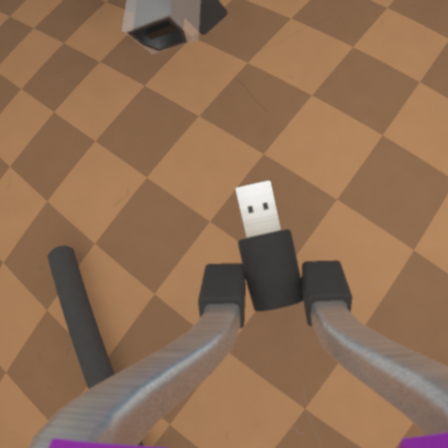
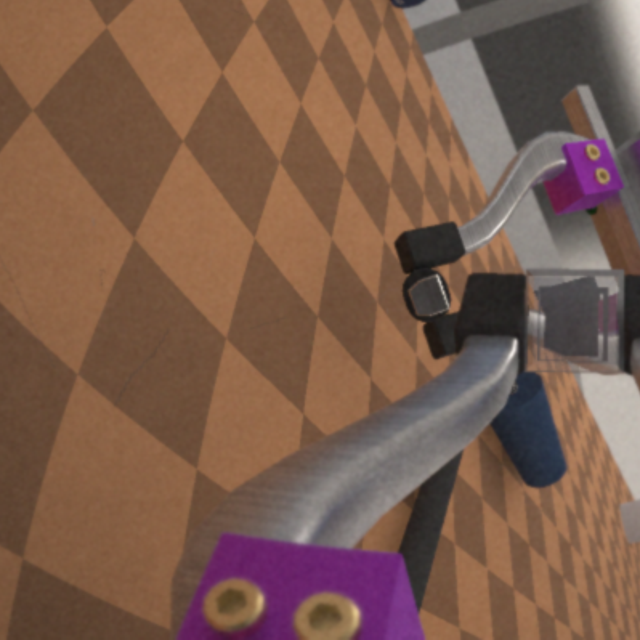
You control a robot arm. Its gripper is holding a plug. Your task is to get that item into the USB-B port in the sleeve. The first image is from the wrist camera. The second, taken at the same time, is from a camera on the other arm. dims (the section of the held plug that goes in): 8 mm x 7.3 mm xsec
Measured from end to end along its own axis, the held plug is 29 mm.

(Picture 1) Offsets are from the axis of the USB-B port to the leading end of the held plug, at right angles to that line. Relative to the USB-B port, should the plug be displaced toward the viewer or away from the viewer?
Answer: Toward the viewer
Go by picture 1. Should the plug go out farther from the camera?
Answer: No
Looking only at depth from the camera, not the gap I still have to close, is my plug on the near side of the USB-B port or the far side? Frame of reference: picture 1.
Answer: It's on the far side.
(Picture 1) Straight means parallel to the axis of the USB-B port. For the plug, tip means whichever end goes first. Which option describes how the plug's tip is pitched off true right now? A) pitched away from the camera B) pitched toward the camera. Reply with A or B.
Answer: B
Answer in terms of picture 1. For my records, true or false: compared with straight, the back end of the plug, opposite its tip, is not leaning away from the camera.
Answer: False
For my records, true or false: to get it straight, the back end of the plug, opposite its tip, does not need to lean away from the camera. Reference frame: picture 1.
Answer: True
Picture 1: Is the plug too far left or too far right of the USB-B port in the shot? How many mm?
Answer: Right, 21 mm
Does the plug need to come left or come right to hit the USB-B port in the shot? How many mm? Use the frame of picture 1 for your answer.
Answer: Left, 21 mm
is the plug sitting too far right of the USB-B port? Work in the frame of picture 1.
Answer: yes
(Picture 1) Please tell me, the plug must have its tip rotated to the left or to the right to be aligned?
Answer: To the right.
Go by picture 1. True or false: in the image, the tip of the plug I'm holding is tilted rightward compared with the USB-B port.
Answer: False
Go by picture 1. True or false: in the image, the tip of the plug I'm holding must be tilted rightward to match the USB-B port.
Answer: True
